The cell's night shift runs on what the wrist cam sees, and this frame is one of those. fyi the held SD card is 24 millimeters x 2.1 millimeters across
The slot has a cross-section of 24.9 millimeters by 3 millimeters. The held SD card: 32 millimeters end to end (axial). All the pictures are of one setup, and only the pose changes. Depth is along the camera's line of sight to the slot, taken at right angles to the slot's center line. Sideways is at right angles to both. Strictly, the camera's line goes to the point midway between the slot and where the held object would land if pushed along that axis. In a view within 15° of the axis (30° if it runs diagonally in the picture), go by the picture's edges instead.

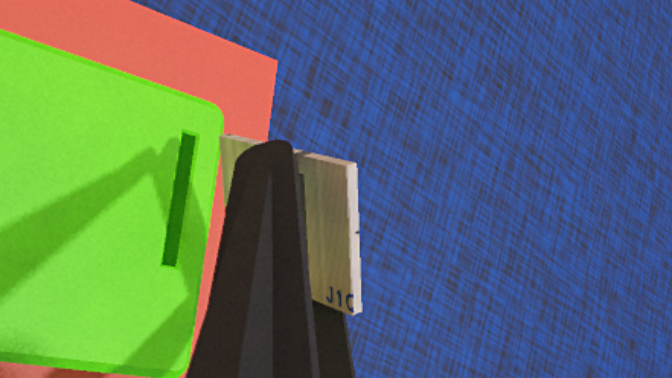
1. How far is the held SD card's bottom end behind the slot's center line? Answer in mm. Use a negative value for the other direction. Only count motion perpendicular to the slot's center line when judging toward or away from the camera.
4.2

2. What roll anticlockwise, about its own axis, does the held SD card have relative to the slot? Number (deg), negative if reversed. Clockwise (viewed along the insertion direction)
27

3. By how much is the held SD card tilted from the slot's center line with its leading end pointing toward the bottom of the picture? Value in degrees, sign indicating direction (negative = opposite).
-17

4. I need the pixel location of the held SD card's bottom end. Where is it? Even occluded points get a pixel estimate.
(228, 200)

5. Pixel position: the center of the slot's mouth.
(180, 198)

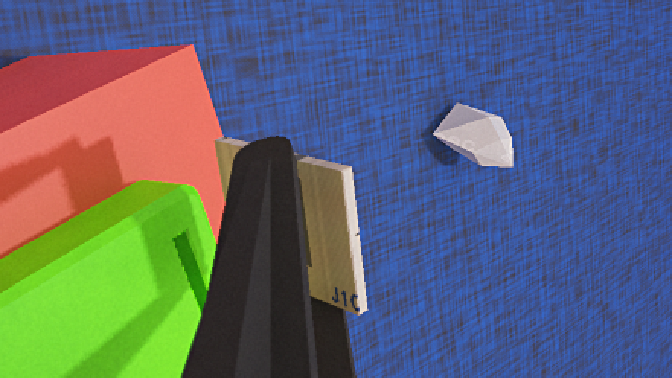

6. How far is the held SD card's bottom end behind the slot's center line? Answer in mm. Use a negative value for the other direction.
-6.3

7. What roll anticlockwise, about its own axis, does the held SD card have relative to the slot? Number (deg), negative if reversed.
-7

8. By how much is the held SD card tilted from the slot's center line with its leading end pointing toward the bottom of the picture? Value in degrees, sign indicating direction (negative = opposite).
-7

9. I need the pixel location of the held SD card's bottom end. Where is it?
(228, 201)

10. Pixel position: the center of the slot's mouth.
(202, 292)

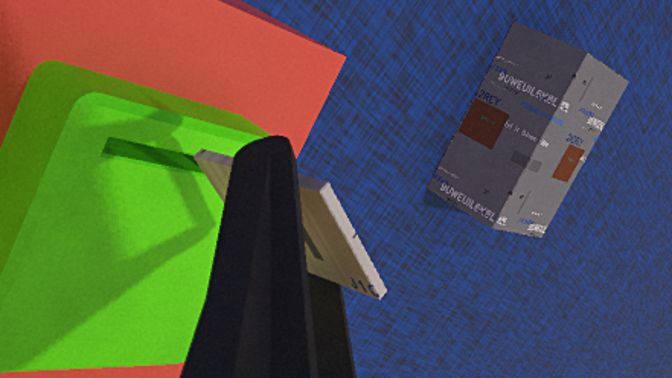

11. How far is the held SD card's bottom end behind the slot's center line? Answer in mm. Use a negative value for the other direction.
10.6

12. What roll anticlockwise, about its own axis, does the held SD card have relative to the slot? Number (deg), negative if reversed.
-37

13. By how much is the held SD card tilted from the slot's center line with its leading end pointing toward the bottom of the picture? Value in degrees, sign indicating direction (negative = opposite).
12

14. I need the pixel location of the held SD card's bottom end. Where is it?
(229, 202)

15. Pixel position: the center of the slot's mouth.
(164, 158)

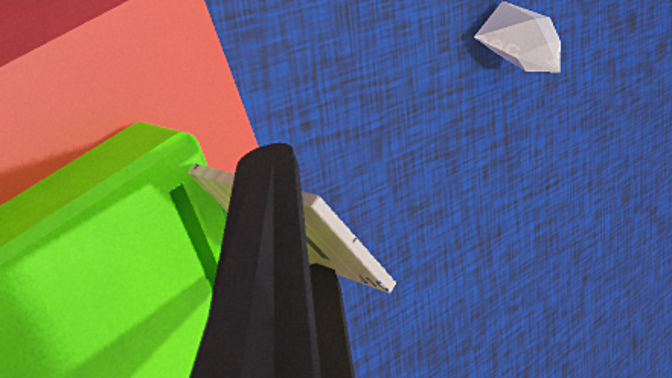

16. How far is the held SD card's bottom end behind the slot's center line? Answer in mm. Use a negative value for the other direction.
2.6

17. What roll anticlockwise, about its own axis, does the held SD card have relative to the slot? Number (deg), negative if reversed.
21

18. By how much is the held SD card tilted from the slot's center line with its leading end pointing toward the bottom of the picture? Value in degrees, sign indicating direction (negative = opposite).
1

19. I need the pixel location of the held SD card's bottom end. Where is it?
(231, 208)

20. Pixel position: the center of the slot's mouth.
(203, 247)

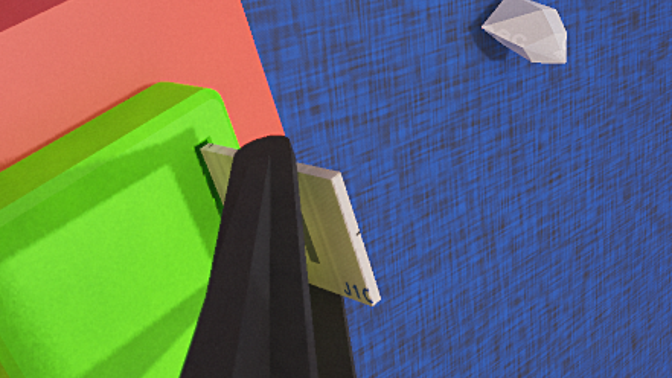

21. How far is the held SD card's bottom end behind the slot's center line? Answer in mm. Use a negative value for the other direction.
0.2

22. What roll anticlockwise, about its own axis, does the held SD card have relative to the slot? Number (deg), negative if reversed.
1

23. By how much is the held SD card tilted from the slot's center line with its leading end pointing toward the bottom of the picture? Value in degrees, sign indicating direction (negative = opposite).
1

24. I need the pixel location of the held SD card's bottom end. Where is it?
(227, 203)

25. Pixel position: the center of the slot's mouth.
(225, 204)

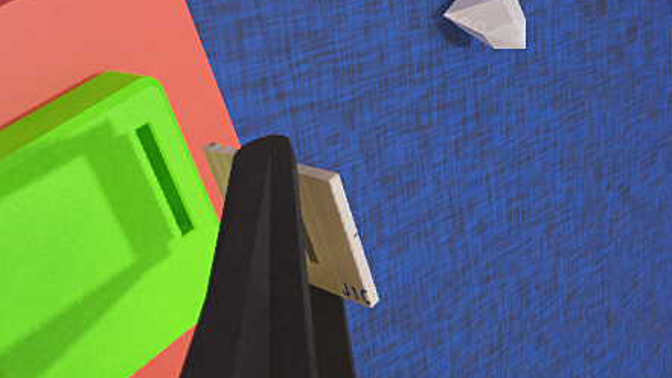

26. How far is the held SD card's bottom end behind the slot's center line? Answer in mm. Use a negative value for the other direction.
0.0

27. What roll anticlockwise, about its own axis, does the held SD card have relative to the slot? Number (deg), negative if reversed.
0

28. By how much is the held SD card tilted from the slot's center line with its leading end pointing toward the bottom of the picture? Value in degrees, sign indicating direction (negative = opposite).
0

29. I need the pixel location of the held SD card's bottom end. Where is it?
(229, 202)

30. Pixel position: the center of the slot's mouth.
(167, 182)

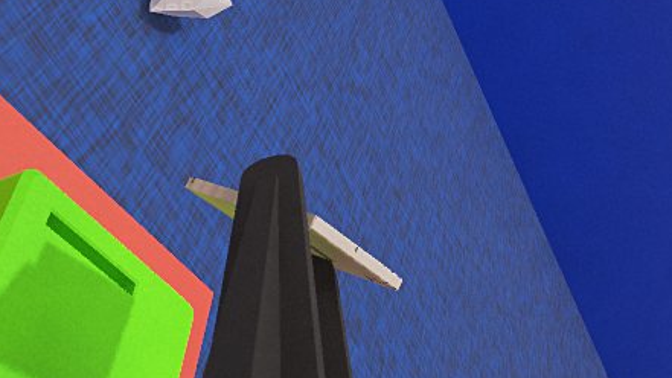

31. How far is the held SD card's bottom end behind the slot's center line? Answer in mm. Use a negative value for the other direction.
3.8

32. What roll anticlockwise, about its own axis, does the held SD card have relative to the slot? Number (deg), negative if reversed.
10

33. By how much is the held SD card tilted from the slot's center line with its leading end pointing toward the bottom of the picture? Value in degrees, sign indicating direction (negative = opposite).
-21

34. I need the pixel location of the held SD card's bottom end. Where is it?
(233, 212)

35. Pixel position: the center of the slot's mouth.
(95, 255)

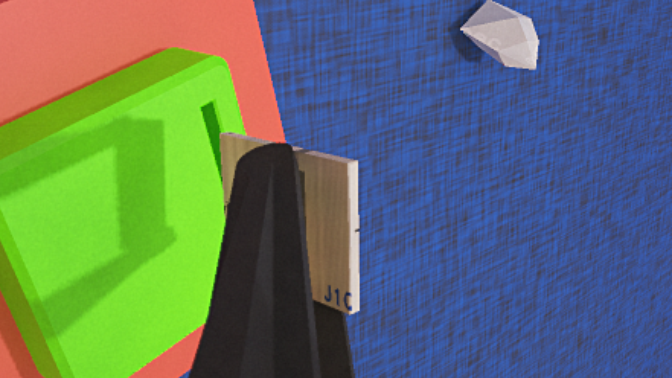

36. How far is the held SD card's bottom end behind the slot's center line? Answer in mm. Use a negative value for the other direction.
-9.4

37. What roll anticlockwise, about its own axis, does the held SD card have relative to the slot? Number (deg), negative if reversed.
-16

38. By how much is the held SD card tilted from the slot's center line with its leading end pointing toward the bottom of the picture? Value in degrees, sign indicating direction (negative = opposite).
3

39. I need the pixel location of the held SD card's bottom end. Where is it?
(227, 198)

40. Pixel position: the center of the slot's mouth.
(223, 161)
